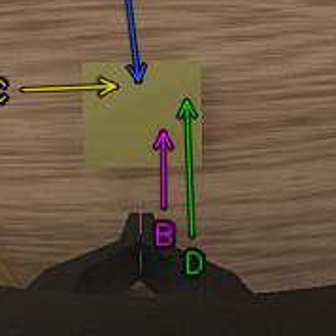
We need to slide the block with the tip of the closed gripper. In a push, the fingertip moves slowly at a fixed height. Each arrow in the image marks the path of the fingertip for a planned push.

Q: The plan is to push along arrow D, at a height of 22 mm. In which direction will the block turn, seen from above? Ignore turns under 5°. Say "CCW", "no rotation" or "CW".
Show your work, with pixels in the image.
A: The push goes from (191, 236) to (186, 101).
In the image, it goes mostly up.
The center of mass is at (142, 111).
The push's line passes right of the center of mass.
Pushing up, right of the center of mass, turns it counterclockwise.
Answer: CCW
